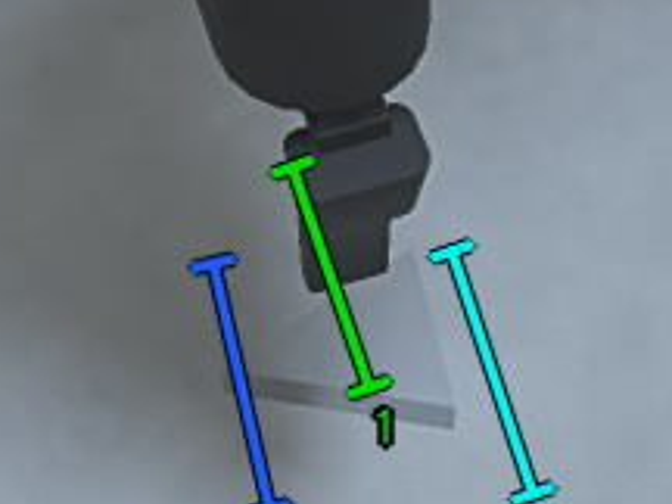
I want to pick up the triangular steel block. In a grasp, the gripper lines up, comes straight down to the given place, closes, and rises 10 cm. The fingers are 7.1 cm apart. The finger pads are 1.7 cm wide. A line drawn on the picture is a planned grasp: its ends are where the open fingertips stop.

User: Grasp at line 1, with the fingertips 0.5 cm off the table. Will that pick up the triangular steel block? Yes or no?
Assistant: No
